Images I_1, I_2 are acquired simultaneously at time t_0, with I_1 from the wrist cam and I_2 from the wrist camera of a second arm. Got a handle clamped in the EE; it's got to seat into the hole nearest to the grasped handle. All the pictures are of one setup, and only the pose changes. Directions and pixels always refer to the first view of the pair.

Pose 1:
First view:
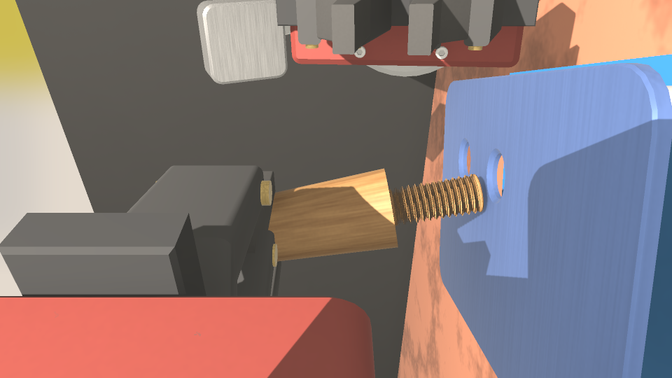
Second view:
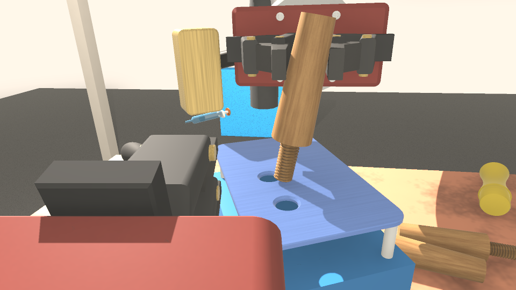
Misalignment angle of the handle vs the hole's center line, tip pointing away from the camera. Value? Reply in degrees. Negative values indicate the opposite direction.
-5
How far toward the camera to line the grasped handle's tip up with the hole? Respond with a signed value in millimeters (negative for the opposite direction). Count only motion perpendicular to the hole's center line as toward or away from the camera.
+7.6
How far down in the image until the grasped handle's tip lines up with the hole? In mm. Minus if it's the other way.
-4.0
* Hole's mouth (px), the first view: [495, 176]
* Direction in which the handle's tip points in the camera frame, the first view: [0.98, -0.17, -0.08]
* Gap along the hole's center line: 1.6 mm

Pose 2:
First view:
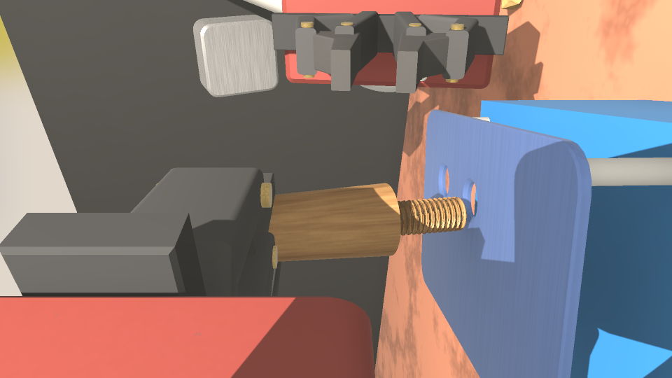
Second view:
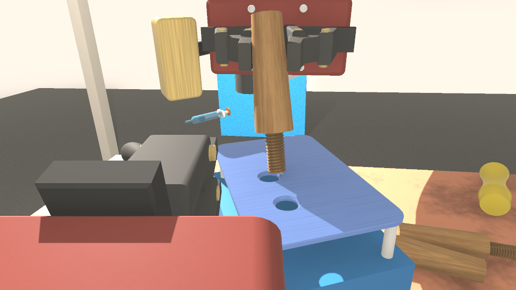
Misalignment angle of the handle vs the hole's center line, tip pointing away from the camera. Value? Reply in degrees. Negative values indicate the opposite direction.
+11
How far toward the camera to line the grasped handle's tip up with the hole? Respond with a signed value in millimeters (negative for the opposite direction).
+1.7
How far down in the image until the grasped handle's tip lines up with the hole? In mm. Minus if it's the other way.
-3.7
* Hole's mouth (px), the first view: [469, 200]
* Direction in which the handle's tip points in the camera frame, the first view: [0.97, -0.06, 0.25]
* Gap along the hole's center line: 2.7 mm

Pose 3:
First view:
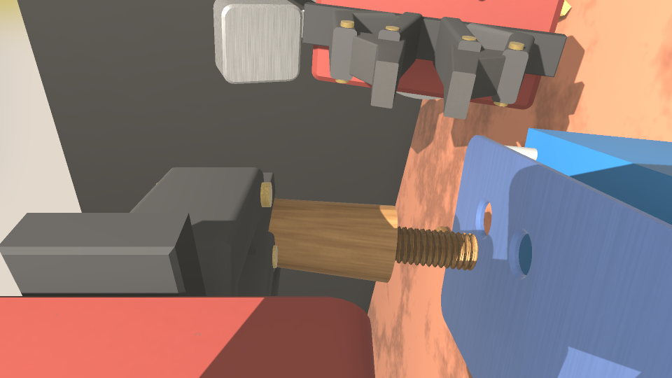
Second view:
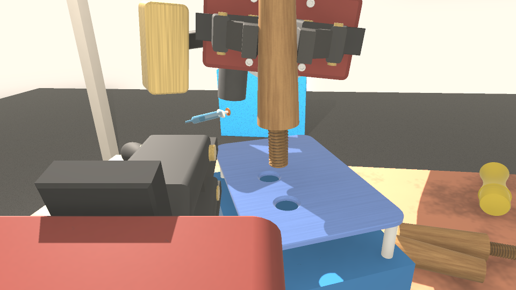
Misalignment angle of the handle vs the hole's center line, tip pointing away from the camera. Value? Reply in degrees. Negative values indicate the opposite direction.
-1
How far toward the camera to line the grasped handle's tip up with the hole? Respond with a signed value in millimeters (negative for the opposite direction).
+7.0
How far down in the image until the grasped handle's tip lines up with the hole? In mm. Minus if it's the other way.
-0.6
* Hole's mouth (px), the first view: [519, 253]
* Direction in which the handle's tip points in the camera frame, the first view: [0.99, 0.11, 0.05]
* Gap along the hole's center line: 9.7 mm
